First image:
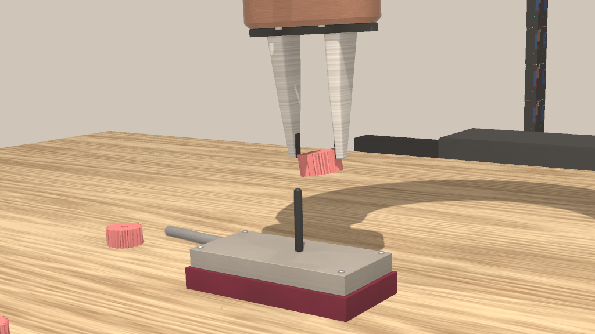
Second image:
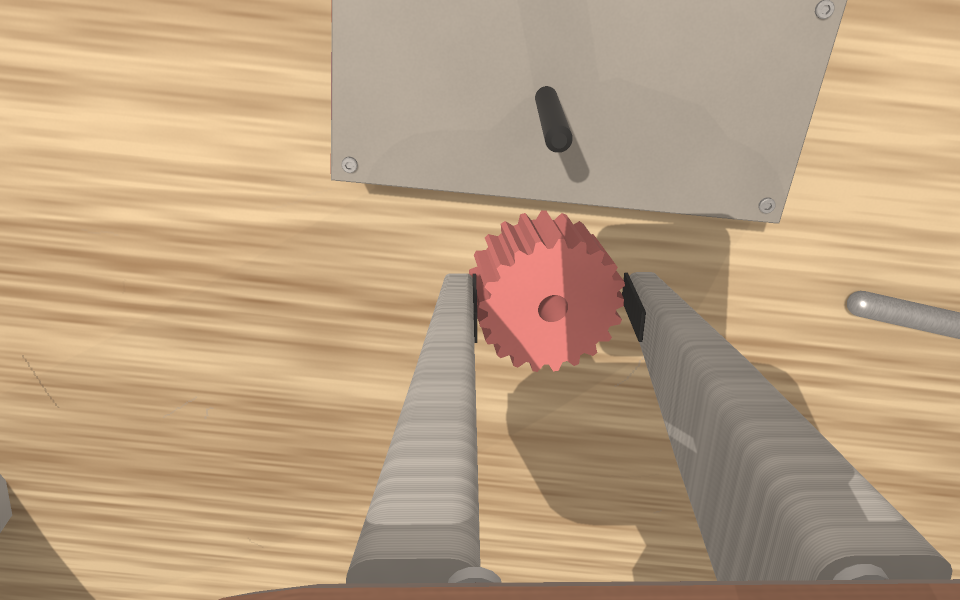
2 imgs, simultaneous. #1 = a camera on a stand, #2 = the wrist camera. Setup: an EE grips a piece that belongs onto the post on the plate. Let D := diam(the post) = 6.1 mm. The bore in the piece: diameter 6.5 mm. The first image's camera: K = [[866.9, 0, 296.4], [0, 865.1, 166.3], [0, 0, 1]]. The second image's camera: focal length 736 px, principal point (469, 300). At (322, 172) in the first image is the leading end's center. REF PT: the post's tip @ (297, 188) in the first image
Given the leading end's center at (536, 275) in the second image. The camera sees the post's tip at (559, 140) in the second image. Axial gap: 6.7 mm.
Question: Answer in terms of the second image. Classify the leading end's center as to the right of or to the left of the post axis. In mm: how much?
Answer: left, 10.4 mm
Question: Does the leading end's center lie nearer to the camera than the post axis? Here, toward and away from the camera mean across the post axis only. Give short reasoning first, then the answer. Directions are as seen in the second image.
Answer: The second image: leading end at (536, 275), post at (559, 140)
The first image: leading end at (322, 172), post at (297, 188)
Let g be the gap along the axis, d the offset away from the second image's camera, and s the offset to the right in the second image
s ≈ -10.4 mm
In the second image it looks 27.2 mm out along the axis: 0.27 g + 0.96 d + 0.11 s = 27.2
In the first image it looks 11.2 mm out along the axis: 0.98 g + 0.19 d + 0.06 s = 11.2
Solving: g = 6.7 mm, d = 27.6 mm
So: no
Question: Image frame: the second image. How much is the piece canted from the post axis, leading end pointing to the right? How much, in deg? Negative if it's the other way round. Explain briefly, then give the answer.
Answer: Leading end at (536, 275)
10 mm back along its center line: (546, 295)
If it were straight, that would be at (539, 295)
The difference has a component of 7.3 px to the right
At about 4.65 px/mm, that's 7.3 / 4.65 = 1.6 mm
Its back end leans asin(1.6 / 10) = 9° that way, so its leading end points to the left
So: -9
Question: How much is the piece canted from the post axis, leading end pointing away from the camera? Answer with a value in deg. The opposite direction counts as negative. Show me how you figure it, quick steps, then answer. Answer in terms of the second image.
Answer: Leading end at (536, 275)
10 mm back along its center line: (546, 295)
If it were straight, that would be at (539, 295)
The difference has a component of 1.9 px further from the camera
At about 4.12 px/mm, that's 1.9 / 4.12 = 0.5 mm
Its back end leans asin(0.5 / 10) = 3° that way, so its leading end points nearer to the camera
So: -3
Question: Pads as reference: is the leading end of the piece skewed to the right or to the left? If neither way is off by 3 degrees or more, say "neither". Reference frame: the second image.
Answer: left
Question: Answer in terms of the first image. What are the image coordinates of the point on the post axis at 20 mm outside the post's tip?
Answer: (297, 160)
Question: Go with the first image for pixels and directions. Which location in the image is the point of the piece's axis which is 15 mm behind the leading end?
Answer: (318, 152)
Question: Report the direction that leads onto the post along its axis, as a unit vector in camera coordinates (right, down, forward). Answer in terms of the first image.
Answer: [0.02, 0.98, 0.17]
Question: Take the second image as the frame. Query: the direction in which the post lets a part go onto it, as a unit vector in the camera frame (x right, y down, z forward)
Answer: [0.03, -0.46, 0.89]
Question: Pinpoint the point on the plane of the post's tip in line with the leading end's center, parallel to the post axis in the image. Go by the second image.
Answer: (535, 263)
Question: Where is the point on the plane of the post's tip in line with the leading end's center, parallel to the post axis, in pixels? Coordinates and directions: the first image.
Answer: (322, 181)
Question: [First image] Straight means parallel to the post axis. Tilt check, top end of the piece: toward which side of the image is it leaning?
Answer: Left
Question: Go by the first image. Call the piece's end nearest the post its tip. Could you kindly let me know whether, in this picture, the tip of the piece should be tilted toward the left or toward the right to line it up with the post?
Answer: The tip should be tilted toward the left.
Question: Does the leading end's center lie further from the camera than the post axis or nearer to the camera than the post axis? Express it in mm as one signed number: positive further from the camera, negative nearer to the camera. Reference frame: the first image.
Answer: +23.9
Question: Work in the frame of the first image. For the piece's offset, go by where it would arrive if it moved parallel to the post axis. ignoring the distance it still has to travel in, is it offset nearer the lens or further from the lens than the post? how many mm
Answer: further from the lens, 23.9 mm
